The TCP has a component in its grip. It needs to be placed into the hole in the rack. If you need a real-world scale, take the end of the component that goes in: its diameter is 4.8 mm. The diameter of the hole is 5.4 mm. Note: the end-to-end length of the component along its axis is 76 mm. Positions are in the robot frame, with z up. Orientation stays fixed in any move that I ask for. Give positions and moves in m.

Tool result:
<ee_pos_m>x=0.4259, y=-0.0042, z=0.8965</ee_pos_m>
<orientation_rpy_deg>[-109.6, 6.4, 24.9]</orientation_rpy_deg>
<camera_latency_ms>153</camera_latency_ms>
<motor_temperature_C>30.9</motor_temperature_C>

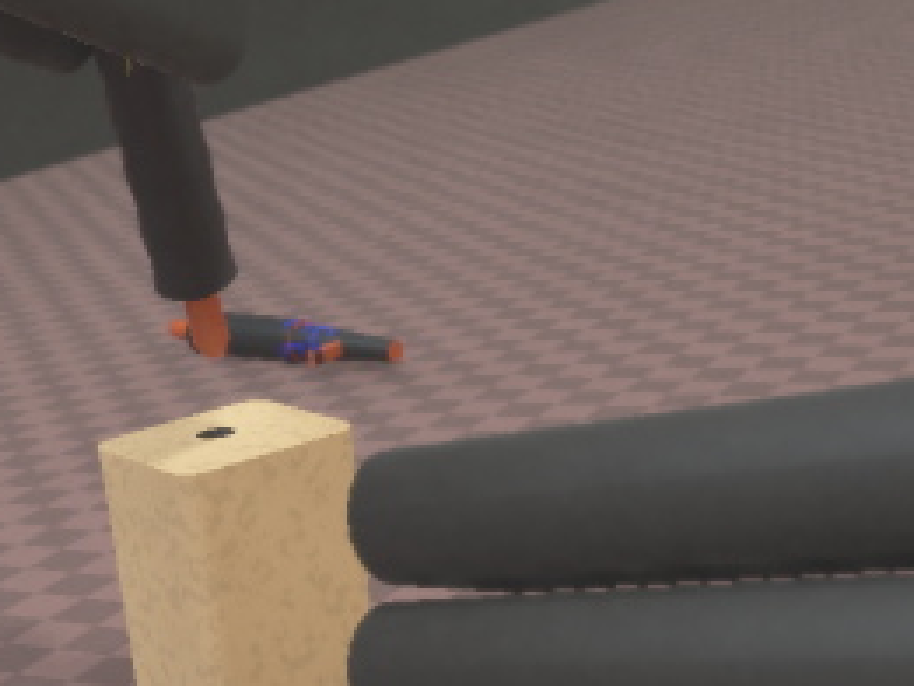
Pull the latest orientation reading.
[-109.6, 6.4, 24.9]
